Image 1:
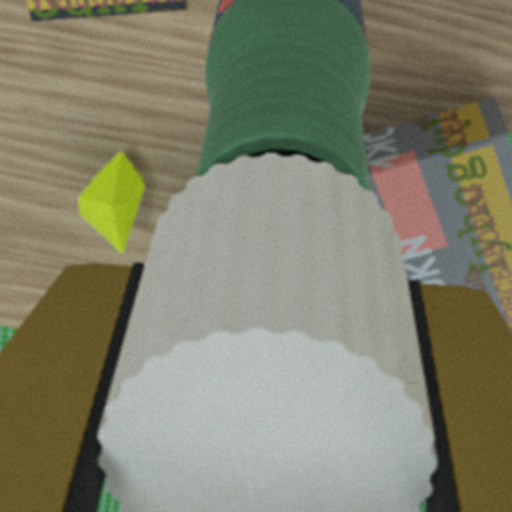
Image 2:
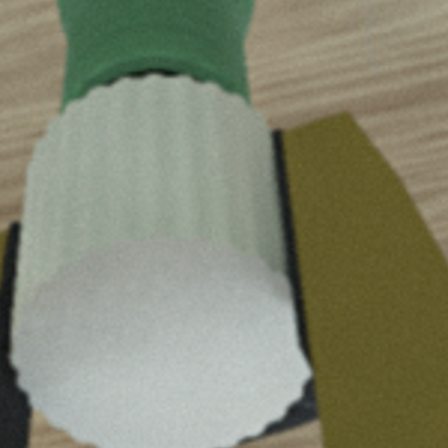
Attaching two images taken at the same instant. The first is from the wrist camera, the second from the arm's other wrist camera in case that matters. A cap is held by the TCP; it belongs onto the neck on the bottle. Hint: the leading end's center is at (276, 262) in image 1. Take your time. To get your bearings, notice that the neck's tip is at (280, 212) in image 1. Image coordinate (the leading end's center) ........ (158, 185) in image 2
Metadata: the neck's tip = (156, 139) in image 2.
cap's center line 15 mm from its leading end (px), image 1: (270, 370)
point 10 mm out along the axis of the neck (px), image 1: (277, 271)
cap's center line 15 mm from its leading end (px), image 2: (161, 282)
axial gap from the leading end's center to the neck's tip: 9 mm
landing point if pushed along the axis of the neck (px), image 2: (158, 139)
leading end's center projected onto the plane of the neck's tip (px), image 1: (278, 211)
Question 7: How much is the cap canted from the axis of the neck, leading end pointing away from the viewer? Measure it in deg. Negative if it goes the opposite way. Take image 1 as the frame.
+2.3
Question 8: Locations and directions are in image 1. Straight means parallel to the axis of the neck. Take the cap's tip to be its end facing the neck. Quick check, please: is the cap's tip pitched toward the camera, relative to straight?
No
